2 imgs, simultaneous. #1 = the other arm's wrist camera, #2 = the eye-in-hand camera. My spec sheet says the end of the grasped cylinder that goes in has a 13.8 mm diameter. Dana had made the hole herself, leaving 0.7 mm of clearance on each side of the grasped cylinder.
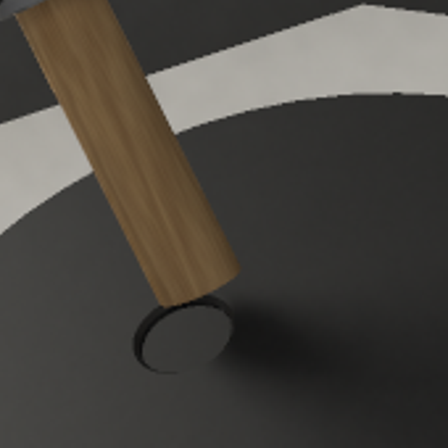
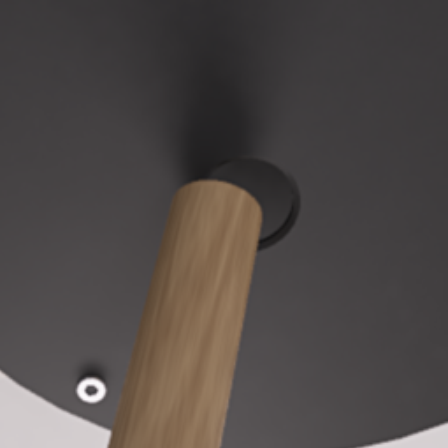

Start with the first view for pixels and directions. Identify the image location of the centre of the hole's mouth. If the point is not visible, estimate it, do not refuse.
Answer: (183, 333)
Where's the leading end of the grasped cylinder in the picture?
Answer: (200, 285)
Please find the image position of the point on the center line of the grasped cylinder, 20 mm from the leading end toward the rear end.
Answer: (143, 172)
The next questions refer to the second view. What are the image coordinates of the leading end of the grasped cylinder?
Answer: (216, 211)
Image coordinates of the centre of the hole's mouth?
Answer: (246, 205)
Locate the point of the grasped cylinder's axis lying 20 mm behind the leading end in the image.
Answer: (191, 321)
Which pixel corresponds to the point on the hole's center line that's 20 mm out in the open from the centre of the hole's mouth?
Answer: (263, 263)
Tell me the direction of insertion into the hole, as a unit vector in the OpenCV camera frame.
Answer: [0.02, -0.43, 0.90]
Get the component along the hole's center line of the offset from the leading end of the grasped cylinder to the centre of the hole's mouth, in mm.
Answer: 6.9 mm
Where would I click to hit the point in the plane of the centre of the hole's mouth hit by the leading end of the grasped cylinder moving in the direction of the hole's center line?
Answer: (212, 193)
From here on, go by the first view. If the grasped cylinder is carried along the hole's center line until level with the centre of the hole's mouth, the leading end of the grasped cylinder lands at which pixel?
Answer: (215, 315)
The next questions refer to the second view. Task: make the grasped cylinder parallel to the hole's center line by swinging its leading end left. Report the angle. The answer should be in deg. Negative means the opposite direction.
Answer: 19
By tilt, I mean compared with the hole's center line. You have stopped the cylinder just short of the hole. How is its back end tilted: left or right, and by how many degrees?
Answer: Left, 19°
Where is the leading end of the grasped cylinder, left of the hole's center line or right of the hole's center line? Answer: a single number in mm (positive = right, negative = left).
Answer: -4.8
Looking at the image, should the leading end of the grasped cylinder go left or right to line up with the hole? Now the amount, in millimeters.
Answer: Right, 4.8 mm
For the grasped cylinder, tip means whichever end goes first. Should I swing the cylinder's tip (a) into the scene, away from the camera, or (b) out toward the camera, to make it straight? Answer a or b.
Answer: a
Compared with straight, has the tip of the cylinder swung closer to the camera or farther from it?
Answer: closer
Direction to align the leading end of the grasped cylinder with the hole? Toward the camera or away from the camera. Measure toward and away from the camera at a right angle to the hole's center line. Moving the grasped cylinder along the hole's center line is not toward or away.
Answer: Away
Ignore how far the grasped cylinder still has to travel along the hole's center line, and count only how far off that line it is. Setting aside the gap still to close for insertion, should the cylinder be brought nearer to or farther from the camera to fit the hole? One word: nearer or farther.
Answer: farther
